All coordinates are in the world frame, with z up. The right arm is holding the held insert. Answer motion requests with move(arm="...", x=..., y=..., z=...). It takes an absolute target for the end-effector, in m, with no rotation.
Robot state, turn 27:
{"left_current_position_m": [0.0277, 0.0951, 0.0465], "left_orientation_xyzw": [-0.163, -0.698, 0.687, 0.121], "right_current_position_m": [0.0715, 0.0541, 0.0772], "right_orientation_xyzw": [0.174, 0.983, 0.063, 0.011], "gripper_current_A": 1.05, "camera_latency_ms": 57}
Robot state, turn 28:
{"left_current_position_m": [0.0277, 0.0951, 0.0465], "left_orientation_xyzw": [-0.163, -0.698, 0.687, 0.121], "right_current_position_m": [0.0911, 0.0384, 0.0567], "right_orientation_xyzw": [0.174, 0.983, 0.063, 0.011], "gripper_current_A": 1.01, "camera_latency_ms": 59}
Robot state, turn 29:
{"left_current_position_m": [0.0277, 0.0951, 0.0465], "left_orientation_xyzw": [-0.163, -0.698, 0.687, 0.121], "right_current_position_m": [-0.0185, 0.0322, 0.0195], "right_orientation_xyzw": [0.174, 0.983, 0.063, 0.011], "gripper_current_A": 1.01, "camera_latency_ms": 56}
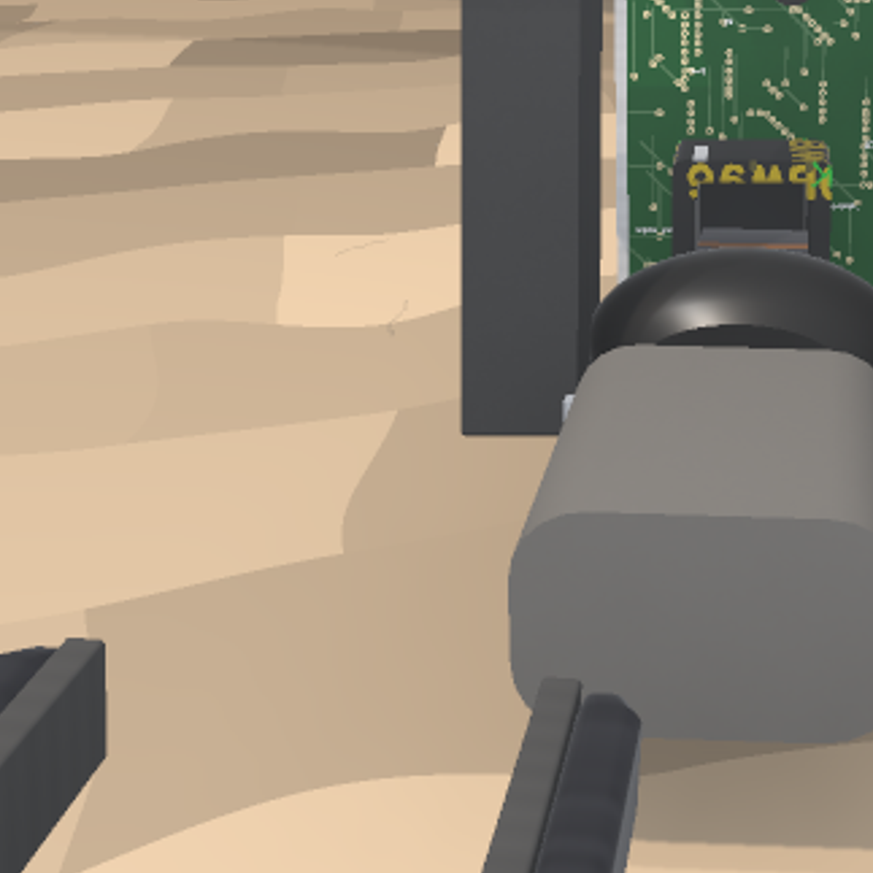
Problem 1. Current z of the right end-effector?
0.0195
